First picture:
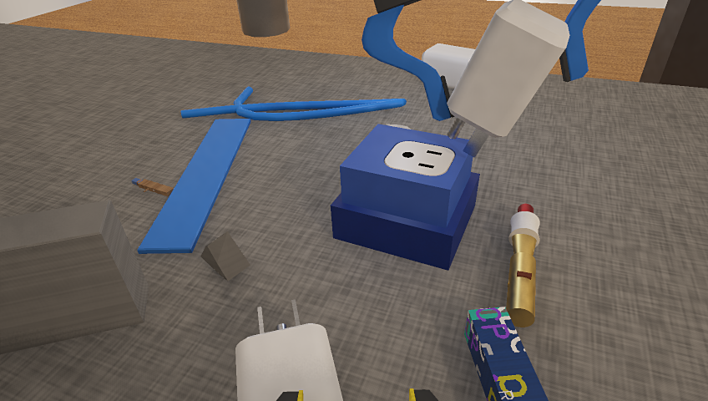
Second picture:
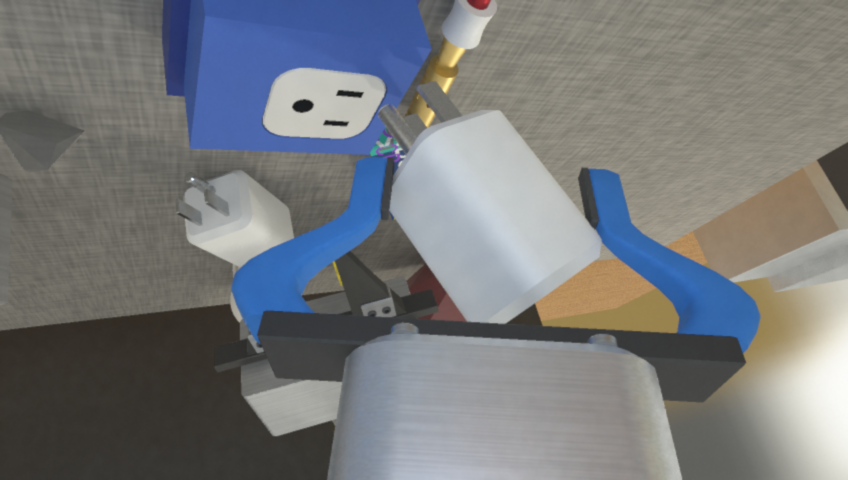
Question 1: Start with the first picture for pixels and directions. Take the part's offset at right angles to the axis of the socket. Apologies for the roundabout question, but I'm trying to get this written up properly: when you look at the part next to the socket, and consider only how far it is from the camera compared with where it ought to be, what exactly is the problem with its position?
It's too far from the camera
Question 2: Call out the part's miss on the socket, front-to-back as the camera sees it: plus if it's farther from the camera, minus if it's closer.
+6.2 mm
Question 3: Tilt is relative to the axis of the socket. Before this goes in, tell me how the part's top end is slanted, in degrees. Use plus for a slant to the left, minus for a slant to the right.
-21°
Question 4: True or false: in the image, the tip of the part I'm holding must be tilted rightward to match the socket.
True
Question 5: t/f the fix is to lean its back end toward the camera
false
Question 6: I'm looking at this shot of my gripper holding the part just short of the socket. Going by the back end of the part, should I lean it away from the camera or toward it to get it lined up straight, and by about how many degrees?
Away from the camera, 2°
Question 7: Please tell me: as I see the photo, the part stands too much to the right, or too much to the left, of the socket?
Too much to the right
